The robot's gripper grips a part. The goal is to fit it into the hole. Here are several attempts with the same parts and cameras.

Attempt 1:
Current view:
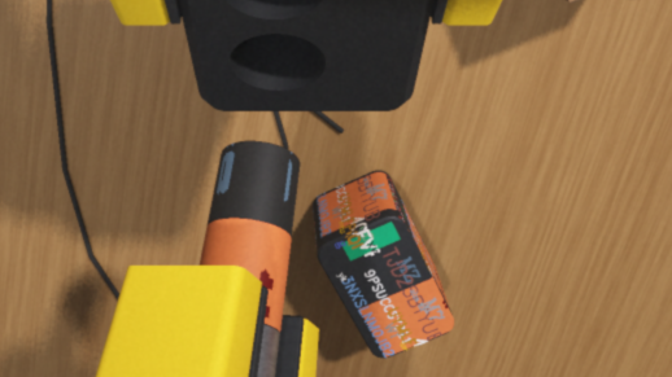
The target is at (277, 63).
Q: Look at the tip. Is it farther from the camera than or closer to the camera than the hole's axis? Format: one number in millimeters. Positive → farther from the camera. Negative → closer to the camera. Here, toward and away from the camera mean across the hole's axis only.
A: 11.7
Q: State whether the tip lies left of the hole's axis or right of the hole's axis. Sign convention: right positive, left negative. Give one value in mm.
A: -2.3
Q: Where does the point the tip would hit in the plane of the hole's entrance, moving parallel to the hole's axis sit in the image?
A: (263, 98)
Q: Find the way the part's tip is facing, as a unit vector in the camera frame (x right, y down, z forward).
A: [0.10, -0.80, 0.59]

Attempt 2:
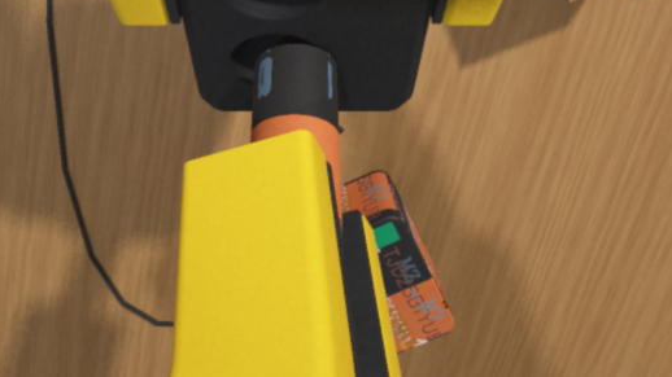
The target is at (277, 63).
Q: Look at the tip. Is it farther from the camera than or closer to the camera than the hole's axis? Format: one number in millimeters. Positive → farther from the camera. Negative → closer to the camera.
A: -1.6
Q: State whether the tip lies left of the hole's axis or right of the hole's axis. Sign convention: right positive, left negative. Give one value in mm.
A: 3.2
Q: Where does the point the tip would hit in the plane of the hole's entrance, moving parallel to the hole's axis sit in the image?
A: (295, 58)
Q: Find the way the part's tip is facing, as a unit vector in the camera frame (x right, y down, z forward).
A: [0.00, -0.78, 0.63]

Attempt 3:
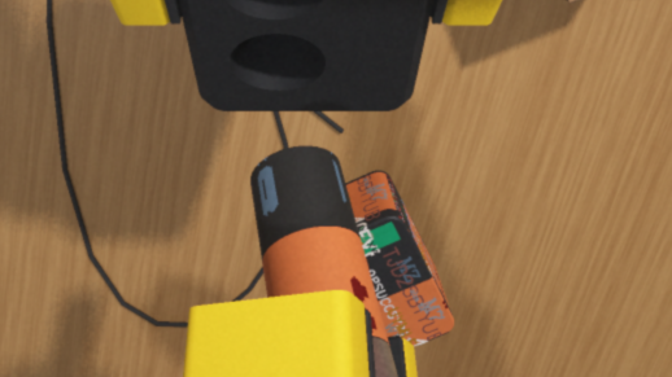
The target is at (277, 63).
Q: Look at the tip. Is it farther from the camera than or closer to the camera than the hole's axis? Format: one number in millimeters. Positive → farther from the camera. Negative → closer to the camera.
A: -1.2
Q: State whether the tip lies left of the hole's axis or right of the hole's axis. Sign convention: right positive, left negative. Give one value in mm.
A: 3.4
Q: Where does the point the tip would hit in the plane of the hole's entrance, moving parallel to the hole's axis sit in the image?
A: (296, 60)
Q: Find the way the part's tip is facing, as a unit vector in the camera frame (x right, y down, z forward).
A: [-0.18, -0.67, 0.72]

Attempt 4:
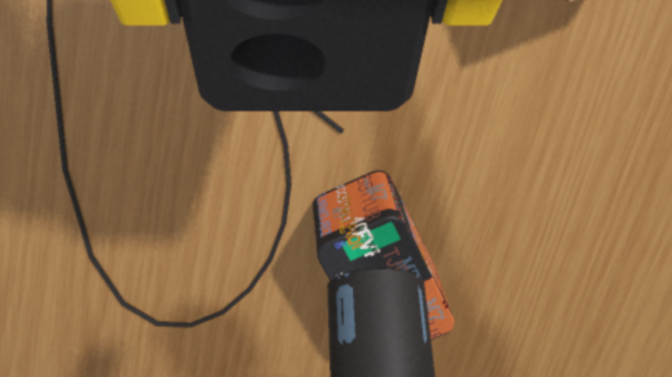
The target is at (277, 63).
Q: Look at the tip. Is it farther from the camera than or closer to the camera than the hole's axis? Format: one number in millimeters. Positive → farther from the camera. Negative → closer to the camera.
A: 4.4
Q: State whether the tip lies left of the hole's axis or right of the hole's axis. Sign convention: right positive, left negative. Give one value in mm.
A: 15.2
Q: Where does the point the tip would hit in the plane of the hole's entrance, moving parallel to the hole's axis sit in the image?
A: (362, 76)
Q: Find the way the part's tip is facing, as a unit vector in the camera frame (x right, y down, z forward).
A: [-0.01, -0.80, 0.60]

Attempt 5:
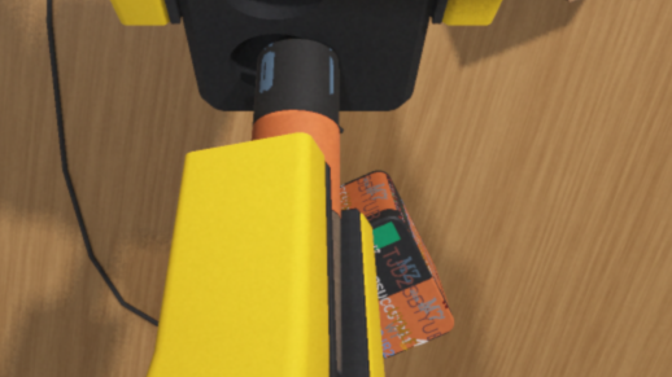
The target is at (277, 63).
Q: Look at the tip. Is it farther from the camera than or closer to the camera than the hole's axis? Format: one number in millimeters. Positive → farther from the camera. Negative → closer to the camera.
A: -1.5
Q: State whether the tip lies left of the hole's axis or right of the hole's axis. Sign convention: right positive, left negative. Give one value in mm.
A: 3.6
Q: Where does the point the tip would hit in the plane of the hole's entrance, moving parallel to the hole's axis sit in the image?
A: (298, 59)
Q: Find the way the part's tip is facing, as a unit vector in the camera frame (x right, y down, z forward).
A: [0.02, -0.80, 0.60]

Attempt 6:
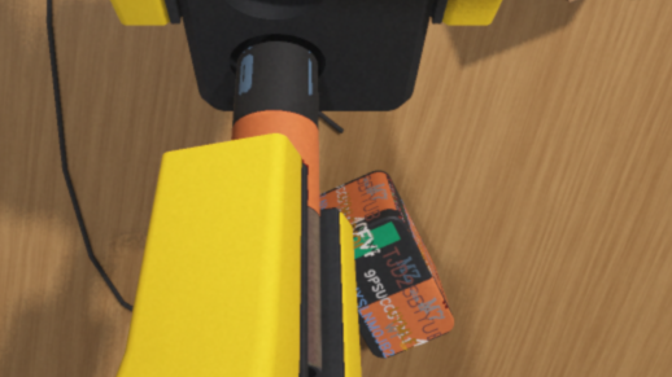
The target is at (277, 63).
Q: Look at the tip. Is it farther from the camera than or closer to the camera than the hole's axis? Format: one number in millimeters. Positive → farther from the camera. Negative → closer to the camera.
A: 0.0
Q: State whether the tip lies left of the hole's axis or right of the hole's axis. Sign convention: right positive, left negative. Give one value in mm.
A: 0.0
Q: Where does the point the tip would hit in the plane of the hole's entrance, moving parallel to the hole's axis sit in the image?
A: (277, 63)
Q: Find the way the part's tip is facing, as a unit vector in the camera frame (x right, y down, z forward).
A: [0.00, -0.78, 0.63]

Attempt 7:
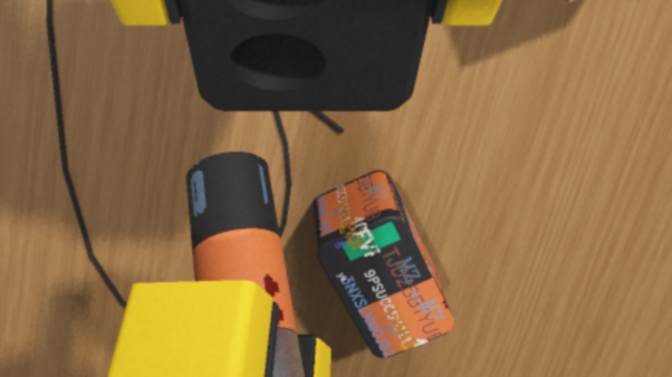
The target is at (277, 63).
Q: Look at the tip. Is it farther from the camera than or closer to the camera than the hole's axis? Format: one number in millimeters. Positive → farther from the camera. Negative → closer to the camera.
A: 10.5
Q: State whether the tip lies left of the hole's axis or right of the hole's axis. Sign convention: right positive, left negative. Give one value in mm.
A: -7.7
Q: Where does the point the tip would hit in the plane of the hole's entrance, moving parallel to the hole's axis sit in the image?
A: (233, 93)
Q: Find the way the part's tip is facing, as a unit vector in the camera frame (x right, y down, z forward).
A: [-0.19, -0.75, 0.63]
